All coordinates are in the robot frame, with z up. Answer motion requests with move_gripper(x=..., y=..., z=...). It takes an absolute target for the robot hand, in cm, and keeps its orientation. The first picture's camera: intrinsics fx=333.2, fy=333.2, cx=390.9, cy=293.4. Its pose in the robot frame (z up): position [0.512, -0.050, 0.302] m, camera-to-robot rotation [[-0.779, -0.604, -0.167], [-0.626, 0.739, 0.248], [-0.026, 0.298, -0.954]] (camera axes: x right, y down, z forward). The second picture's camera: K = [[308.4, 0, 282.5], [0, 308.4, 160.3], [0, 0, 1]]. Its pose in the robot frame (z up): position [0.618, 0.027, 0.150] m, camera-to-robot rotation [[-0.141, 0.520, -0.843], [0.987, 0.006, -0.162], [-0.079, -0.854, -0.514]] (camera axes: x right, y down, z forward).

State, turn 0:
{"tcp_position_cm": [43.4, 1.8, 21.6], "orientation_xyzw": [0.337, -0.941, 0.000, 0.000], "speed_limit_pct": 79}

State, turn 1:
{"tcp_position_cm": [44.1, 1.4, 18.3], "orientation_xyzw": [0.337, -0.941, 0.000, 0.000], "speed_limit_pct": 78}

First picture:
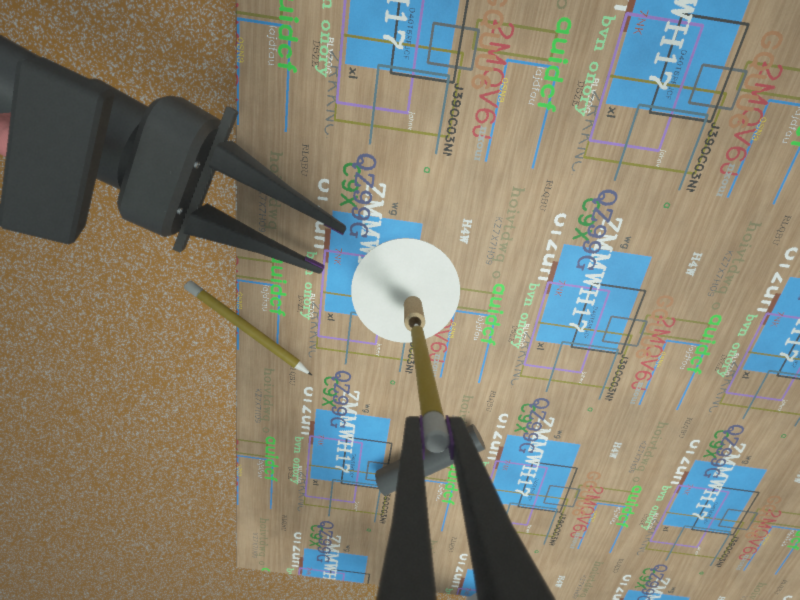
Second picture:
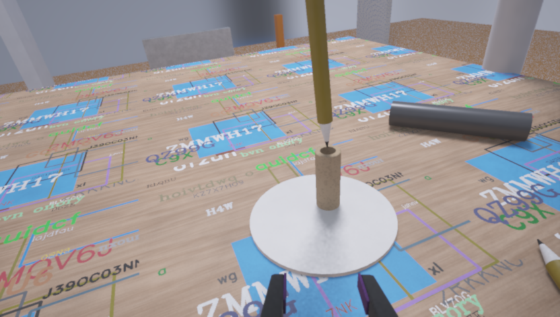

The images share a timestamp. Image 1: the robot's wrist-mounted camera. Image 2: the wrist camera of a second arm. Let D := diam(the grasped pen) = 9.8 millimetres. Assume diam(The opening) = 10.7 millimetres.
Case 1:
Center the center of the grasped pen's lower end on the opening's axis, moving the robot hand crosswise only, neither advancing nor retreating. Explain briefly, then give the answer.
Now at [44.1, 1.4, 18.3]
Move by [0.1, 0.0, 0.0]
x: 44.1 + 0.1 = 44.2
y: 1.4 + 0.0 = 1.4
z: 18.3 + 0.0 = 18.3
Answer: move_gripper(x=44.2, y=1.4, z=18.3)
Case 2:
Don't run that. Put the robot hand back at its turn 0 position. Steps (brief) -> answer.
Now at [44.1, 1.4, 18.3]
Move by [-0.7, 0.4, 3.3]
x: 44.1 - 0.7 = 43.4
y: 1.4 + 0.4 = 1.8
z: 18.3 + 3.3 = 21.6
Answer: move_gripper(x=43.4, y=1.8, z=21.6)
